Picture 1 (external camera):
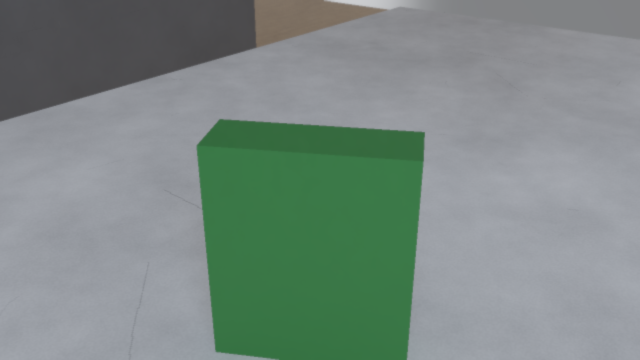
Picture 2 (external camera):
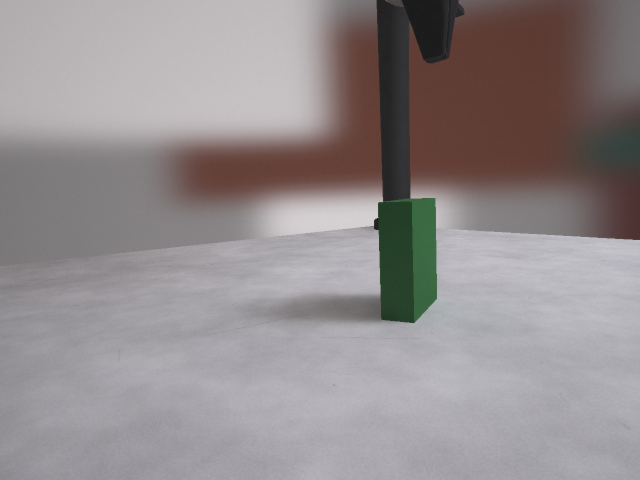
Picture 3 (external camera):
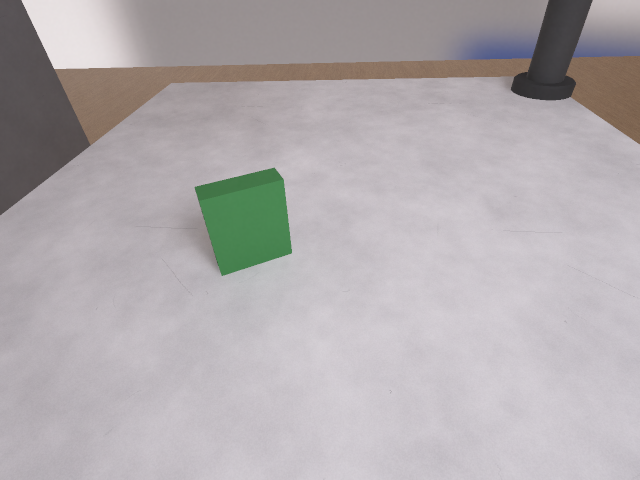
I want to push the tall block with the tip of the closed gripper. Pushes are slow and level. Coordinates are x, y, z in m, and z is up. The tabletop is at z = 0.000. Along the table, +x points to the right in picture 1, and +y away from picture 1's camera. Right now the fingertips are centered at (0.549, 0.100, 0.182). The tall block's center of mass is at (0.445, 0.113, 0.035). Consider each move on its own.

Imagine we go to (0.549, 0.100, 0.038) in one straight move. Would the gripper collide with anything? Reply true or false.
false

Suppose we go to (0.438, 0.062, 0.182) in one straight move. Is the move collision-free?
Yes.

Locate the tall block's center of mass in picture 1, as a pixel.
(313, 248)

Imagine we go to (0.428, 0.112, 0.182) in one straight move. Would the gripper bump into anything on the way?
No.
